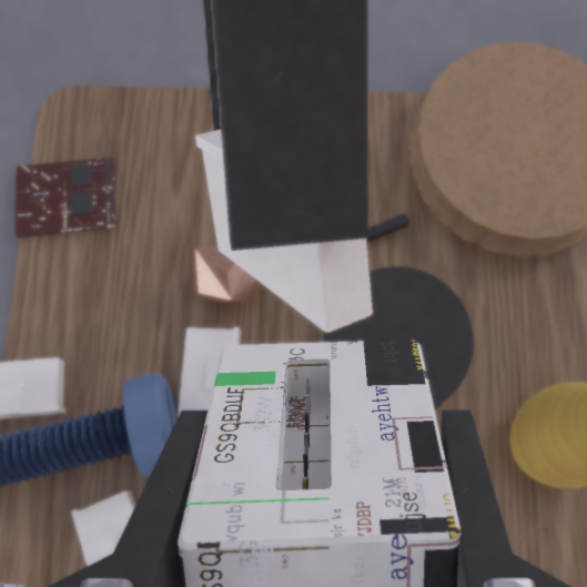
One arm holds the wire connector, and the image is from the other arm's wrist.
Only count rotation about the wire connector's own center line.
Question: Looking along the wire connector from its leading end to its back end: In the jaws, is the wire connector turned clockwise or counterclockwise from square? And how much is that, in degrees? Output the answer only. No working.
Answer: clockwise, 21.0°
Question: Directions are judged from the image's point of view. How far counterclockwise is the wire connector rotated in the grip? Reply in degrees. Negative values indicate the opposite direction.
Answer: +21.0
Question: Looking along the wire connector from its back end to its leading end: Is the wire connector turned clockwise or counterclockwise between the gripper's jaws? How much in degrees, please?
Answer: counterclockwise, 21.0°
